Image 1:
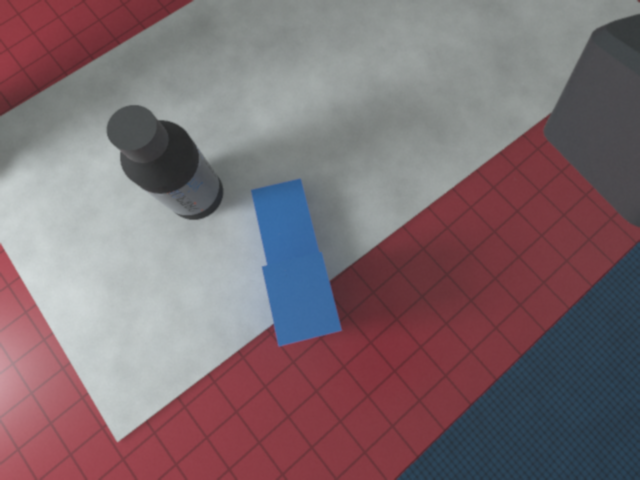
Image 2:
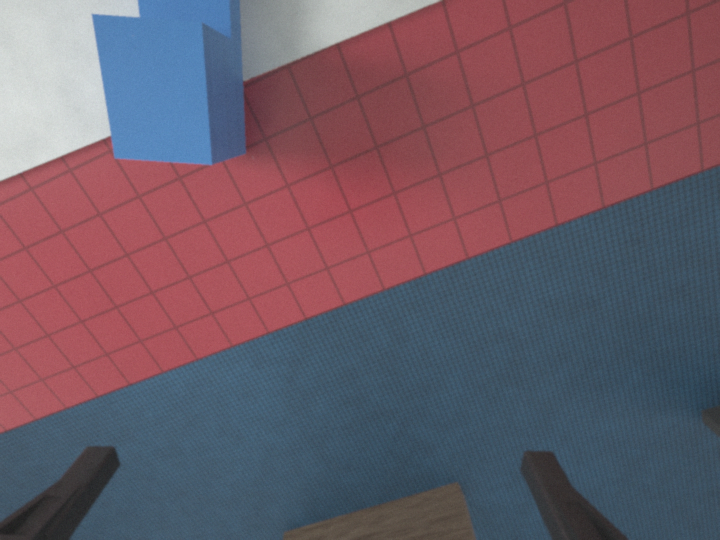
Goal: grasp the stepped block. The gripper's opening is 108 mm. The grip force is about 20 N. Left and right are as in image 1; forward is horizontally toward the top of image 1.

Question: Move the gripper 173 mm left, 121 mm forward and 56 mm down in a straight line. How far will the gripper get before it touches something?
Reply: All the way
